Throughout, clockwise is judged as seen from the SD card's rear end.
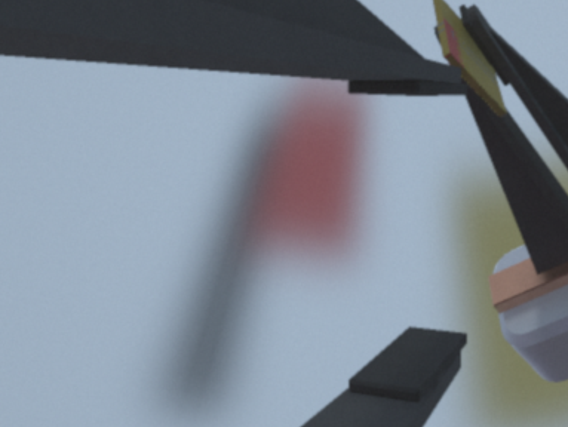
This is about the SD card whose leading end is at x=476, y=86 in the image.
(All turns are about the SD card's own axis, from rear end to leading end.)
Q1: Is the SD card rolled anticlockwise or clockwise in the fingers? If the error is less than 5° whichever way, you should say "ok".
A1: clockwise
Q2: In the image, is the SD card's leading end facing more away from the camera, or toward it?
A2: toward
